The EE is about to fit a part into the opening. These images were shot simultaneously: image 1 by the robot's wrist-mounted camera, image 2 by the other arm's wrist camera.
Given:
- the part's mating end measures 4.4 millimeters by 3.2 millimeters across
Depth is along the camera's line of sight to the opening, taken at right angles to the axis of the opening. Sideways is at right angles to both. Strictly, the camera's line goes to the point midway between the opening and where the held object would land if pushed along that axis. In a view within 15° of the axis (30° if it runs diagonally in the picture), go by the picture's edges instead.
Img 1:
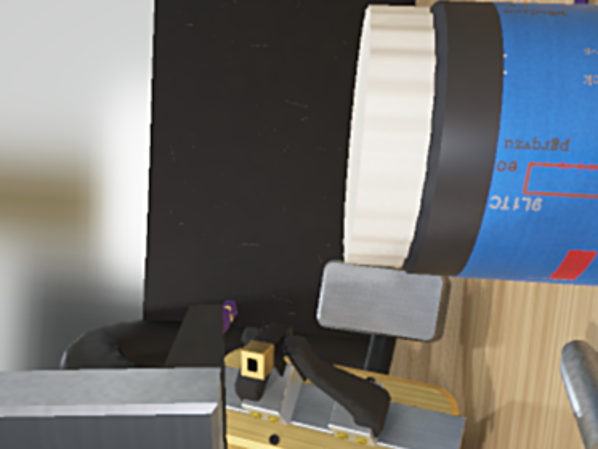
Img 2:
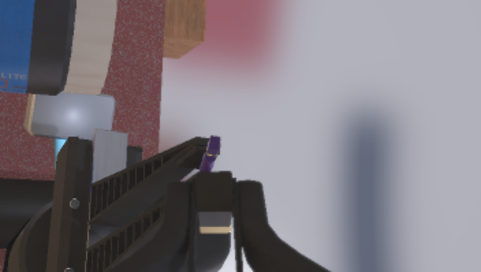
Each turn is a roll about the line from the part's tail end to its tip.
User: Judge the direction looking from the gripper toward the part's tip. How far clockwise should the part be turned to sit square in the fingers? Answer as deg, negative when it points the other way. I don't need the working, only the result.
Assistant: 8

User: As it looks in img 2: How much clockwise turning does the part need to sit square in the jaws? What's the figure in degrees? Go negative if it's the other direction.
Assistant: -8

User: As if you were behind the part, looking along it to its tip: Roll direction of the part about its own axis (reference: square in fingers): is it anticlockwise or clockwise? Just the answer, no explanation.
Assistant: anticlockwise
